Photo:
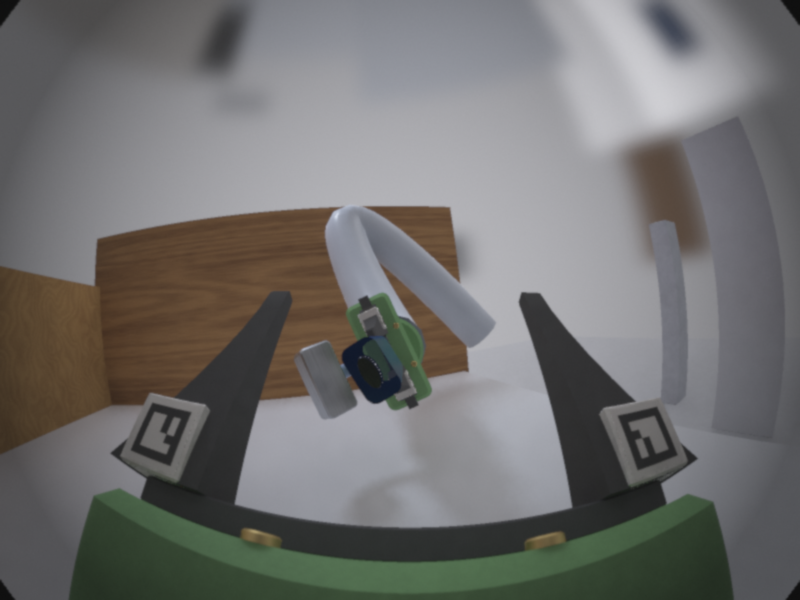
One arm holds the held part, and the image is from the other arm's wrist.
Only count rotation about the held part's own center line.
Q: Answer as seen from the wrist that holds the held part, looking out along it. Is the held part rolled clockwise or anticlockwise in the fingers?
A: clockwise

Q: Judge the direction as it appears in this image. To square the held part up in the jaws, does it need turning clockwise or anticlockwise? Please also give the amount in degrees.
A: 7° clockwise

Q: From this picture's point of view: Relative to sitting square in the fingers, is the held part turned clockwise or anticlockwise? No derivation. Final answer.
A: anticlockwise

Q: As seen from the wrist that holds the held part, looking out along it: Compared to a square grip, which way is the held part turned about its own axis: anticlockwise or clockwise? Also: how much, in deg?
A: 7° clockwise
